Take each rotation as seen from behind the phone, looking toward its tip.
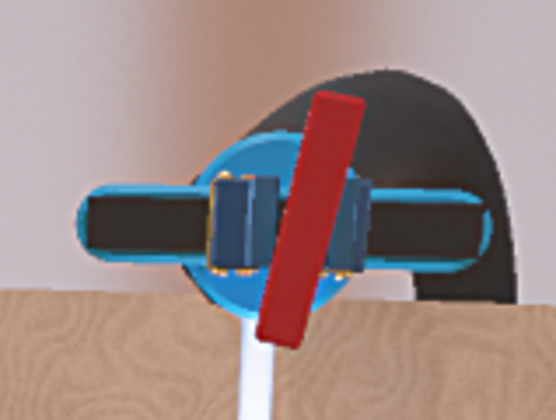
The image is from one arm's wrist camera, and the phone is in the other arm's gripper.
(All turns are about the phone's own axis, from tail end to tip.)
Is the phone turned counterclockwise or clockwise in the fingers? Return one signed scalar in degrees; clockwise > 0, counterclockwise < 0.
-10.2

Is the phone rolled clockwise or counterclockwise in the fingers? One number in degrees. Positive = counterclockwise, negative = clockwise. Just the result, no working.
+10.2
